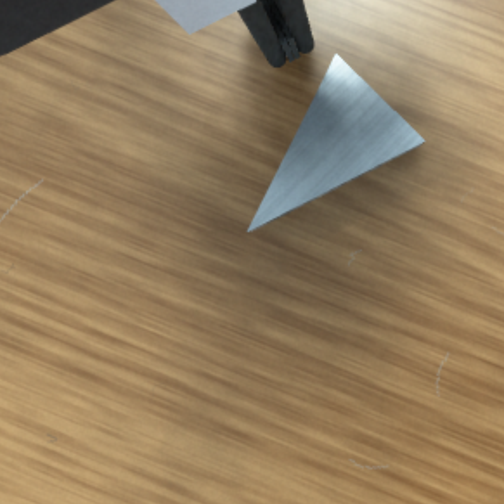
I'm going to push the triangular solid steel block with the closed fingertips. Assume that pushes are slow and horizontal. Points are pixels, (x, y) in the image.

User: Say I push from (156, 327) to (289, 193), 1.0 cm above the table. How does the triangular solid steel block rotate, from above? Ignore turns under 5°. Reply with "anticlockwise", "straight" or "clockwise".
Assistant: straight
